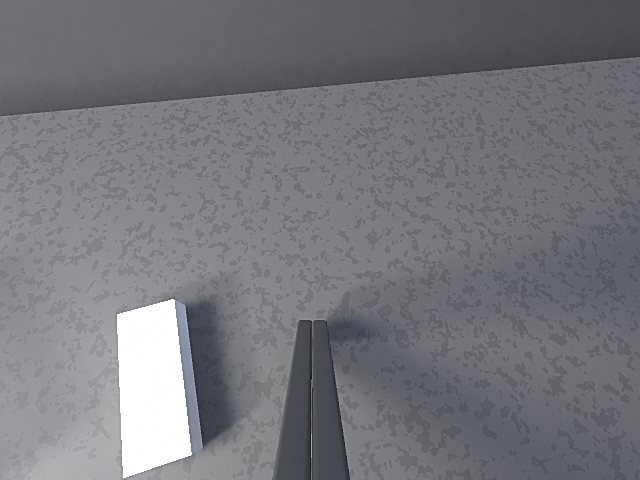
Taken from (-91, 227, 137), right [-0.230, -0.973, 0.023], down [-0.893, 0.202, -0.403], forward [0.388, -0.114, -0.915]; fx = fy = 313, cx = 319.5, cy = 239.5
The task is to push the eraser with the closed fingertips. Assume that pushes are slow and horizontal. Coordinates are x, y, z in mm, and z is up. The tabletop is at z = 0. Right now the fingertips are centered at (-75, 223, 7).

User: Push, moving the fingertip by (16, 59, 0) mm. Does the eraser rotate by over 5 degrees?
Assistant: Yes
